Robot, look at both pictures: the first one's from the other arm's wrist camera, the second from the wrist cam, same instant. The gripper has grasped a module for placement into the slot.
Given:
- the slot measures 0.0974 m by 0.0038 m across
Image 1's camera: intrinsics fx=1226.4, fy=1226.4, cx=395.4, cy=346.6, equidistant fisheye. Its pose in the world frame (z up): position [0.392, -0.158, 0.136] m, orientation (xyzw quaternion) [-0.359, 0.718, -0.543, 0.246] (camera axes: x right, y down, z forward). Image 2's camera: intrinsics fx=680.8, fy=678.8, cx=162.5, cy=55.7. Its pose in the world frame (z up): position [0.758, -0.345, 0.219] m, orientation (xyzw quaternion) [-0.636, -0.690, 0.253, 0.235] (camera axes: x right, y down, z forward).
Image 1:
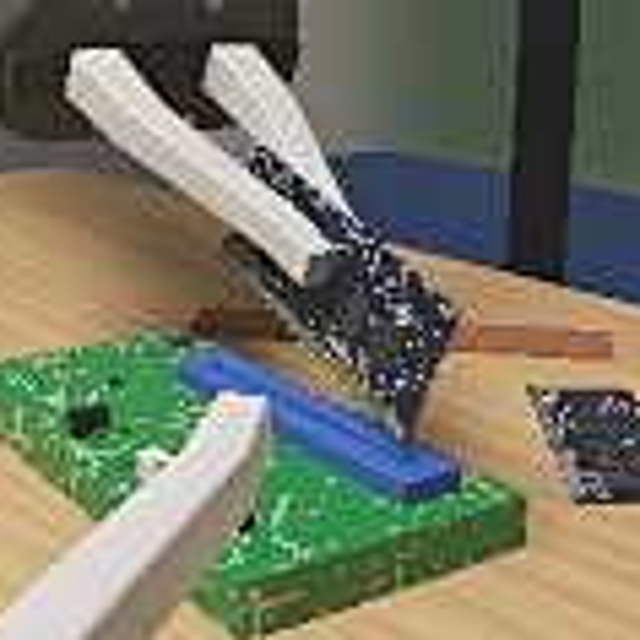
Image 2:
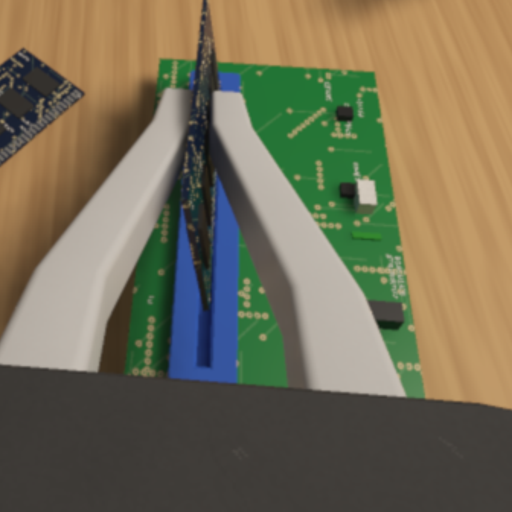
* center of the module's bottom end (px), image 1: x=303, y=340
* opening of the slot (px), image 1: x=303, y=407
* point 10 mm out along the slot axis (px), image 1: x=303, y=372
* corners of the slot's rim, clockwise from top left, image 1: x=208, y=362, x=219, y=360, x=420, y=461, x=408, y=465
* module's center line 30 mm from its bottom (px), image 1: x=341, y=242
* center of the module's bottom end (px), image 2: x=213, y=176
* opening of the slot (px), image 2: x=209, y=206
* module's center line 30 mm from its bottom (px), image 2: x=200, y=95
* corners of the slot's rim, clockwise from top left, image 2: x=209, y=87, x=219, y=88, x=210, y=365, x=196, y=364
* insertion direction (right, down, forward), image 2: [0.00, 0.65, 0.76]
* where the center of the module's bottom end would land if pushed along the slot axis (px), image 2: x=210, y=207
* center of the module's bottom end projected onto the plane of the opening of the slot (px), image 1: x=302, y=406
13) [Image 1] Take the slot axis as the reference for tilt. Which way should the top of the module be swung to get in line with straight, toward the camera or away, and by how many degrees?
Away from the camera, 8°
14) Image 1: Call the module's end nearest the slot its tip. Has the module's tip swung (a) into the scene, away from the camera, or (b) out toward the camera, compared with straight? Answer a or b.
a
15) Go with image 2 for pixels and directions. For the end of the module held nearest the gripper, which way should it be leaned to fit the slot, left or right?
right
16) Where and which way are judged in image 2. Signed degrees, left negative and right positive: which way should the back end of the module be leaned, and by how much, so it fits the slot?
+12°
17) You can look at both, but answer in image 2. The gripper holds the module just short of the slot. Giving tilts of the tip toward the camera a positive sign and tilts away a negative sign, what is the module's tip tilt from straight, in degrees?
+17°
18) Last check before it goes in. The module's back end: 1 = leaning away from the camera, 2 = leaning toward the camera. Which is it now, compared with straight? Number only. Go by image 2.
1
